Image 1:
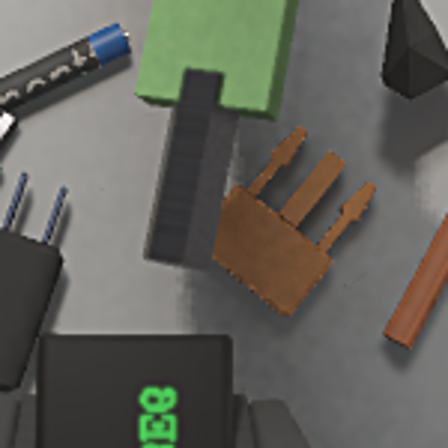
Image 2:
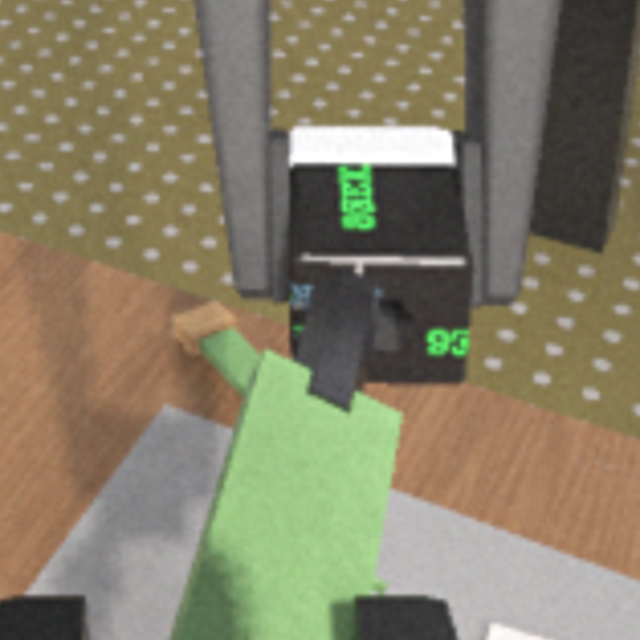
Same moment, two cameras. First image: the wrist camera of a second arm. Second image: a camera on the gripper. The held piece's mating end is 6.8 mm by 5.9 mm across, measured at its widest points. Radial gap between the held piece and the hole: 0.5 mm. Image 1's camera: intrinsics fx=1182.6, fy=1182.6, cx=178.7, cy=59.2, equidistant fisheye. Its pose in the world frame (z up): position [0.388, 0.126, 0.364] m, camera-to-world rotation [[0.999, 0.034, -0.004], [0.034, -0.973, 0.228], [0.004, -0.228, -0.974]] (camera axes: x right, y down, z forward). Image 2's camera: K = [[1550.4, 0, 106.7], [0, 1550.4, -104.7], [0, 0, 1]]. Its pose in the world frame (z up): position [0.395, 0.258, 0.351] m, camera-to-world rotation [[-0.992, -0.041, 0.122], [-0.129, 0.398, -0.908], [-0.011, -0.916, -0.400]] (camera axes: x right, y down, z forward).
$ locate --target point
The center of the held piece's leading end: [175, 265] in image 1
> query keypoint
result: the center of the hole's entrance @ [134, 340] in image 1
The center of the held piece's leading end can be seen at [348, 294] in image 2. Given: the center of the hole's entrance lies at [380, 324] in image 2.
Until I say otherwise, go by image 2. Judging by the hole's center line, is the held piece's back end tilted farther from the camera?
no

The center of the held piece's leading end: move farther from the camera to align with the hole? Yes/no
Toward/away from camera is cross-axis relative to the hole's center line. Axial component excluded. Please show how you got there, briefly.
Image 2: tip at [348, 294], hole at [380, 324]
Image 1: tip at [175, 265], hole at [134, 340]
Let g be the gap along the axis, d the offset away from image 2's camera, and s the offset to the right in image 2
s ≈ -2.9 mm
In image 2 it looks -3.0 mm out along the axis: 0.68 g + 0.73 d + 0.01 s = -3.0
In image 1 it looks 7.0 mm out along the axis: 1.0 g - 0.06 d + 0.01 s = 7.0
Solving: g = 6.4 mm, d = -10.1 mm
Answer: yes

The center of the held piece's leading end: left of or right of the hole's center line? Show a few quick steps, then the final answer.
Tip at [348, 294], hole at [380, 324]
Gap along the axis ≈ 6.4 mm
Pushed straight in, it lands at [346, 251]
Its miss has a component of 28.4 px left
Scale that way ≈ 9.83 px/mm
Offset = 28.4 / 9.83 = 2.9 mm
Answer: left

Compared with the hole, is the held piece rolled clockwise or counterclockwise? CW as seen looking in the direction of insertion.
clockwise

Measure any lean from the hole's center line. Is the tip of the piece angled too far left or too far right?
Too far right

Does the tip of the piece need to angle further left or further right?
Further left
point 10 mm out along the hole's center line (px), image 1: [135, 241]
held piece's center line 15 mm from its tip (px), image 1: [205, 109]
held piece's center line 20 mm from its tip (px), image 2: [315, 435]
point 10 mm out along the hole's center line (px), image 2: [386, 396]
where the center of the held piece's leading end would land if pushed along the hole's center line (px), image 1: [175, 333]
